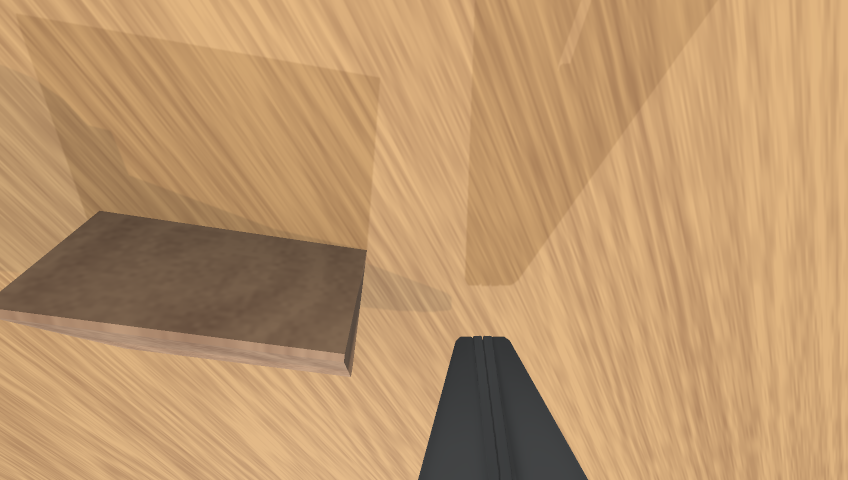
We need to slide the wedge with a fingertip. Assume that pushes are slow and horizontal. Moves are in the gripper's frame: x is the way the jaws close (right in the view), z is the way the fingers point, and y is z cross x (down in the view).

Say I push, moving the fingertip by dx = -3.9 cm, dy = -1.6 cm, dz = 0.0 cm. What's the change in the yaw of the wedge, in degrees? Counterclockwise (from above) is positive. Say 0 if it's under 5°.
18

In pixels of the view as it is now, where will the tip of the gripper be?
(298, 290)

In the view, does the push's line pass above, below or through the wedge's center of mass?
Above it
